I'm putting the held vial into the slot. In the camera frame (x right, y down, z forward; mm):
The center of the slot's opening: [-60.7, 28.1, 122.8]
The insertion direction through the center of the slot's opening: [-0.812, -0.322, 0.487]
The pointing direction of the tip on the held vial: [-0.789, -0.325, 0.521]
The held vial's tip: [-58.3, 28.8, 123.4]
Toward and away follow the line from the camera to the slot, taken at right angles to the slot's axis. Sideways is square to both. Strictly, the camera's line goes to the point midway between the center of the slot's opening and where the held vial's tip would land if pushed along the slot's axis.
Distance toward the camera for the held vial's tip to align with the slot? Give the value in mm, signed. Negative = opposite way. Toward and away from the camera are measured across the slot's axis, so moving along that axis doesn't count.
+1.4
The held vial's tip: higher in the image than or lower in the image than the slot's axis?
Higher
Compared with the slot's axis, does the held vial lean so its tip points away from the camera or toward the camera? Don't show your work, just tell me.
Away
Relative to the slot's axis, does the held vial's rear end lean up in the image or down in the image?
Down
